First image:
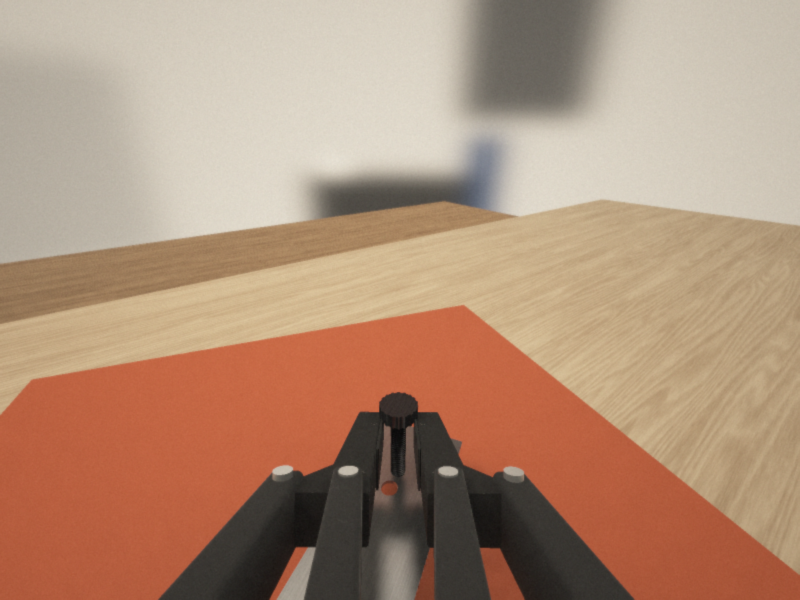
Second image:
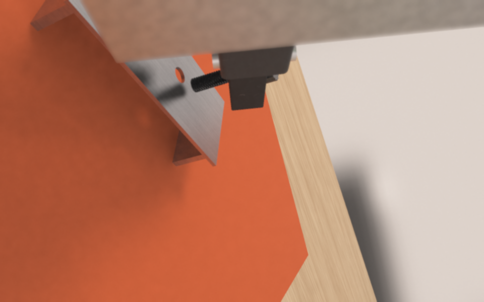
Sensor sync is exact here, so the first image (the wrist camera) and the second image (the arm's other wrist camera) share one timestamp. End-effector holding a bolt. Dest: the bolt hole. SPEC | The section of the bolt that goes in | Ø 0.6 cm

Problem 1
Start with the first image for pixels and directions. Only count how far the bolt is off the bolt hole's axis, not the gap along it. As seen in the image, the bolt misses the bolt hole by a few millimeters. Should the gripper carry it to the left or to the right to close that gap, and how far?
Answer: To the left, 3 mm
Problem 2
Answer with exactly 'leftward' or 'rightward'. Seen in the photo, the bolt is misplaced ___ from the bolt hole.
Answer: rightward
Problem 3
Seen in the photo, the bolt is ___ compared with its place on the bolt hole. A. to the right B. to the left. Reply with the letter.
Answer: A
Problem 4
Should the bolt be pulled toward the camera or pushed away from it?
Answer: pulled
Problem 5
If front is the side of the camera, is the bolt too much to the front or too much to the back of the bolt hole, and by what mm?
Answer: Too much to the back, 5 mm.
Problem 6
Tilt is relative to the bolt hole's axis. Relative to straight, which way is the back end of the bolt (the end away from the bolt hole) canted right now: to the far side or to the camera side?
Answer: Far side
